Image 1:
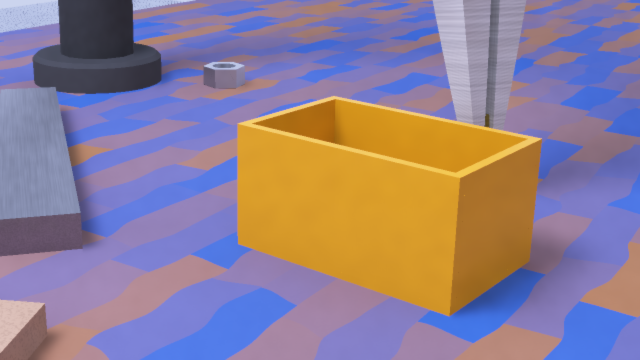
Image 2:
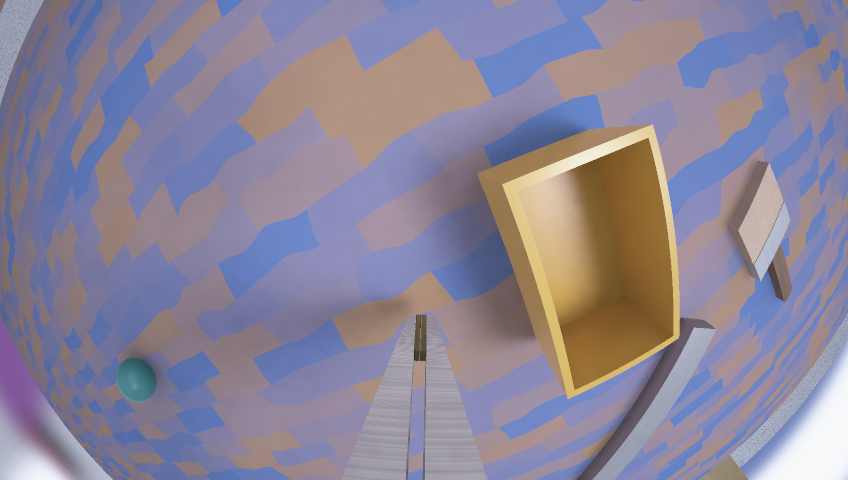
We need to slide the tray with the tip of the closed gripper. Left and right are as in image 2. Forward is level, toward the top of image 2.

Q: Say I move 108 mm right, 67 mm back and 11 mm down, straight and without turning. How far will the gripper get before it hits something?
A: All the way

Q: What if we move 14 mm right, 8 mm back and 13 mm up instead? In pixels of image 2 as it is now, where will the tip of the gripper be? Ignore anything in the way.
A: (450, 347)
